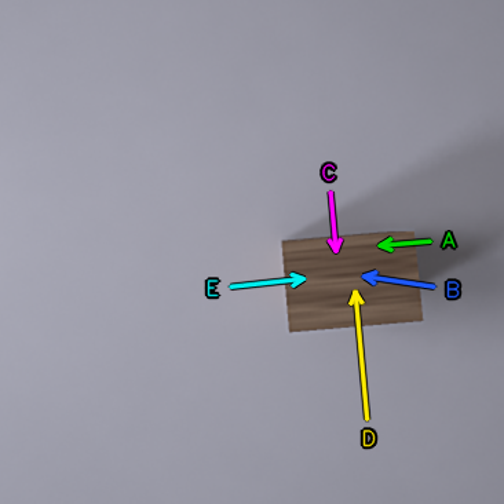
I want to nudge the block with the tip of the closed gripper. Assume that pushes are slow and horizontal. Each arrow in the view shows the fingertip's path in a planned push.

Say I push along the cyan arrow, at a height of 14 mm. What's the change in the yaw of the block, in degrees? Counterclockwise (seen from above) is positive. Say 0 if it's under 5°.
0
